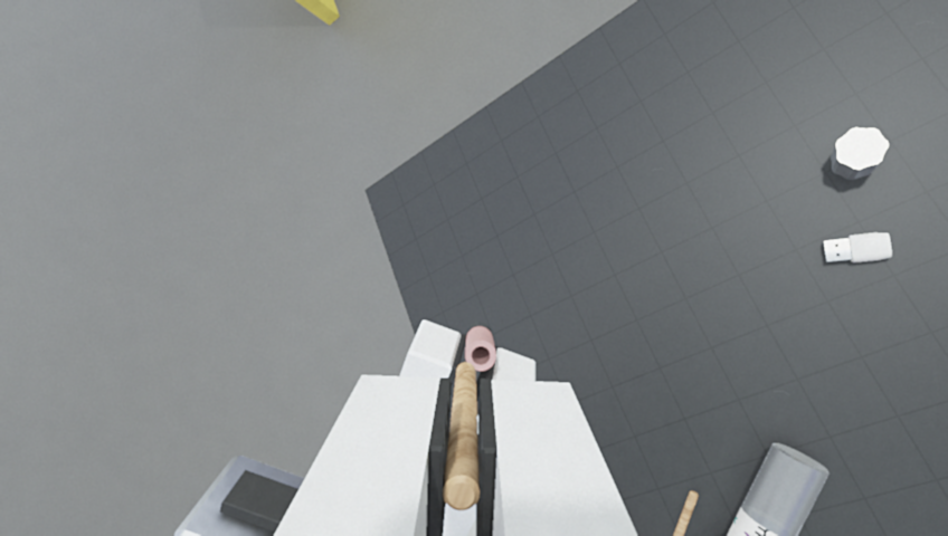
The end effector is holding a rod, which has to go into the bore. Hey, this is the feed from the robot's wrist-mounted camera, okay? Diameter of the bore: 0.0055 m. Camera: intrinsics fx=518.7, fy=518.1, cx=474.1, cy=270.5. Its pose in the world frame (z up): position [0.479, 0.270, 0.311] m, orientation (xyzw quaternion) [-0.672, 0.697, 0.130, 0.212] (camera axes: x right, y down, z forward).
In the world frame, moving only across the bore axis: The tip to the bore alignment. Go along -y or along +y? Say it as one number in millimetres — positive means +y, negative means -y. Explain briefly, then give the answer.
Move right ≈ 4.2 mm, along [-0.01, -0.88, -0.48]
Move down in the image ≈ -2.1 mm, along [-0.98, 0.09, -0.15]
y: 4.2 × -0.88 + -2.1 × 0.09 = -3.9 mm
Answer: -3.9
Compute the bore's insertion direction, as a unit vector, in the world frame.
[0.18, 0.47, -0.87]
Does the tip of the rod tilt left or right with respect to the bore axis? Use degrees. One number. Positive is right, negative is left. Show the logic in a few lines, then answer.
Tip at [466, 371]
50 mm back along its center line: [463, 443]
If it were straight, that would be at [463, 443]
The difference has a component of 0.0 px left
At about 5.75 px/mm, that's 0.0 / 5.75 = 0.0 mm
Its rear end leans asin(0.0 / 50) = 0° that way
Answer: 0
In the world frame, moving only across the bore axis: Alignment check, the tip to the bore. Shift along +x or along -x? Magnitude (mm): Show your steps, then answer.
Move right ≈ 4.2 mm, along [-0.01, -0.88, -0.48]
Move down in the image ≈ -2.1 mm, along [-0.98, 0.09, -0.15]
x: 4.2 × -0.01 + -2.1 × -0.98 = 2.0 mm
Answer: 2.0 mm +x
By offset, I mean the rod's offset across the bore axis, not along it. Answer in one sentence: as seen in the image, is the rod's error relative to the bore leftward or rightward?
Its error is leftward.
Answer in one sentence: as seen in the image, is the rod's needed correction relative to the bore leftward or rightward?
Its needed correction is rightward.
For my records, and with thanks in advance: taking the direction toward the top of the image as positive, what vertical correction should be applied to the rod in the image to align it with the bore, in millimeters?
+2.1 mm
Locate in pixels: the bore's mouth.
[480, 355]
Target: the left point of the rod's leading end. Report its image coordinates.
[459, 371]
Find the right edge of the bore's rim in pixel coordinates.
[490, 355]
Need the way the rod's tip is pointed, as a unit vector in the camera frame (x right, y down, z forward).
[-0.01, -0.06, 1.00]
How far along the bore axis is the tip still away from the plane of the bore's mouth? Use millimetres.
Unclear from nearly end-on: probably 5 to 21 mm. A side view would help.
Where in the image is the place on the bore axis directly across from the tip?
[481, 363]
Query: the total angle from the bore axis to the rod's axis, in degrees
0
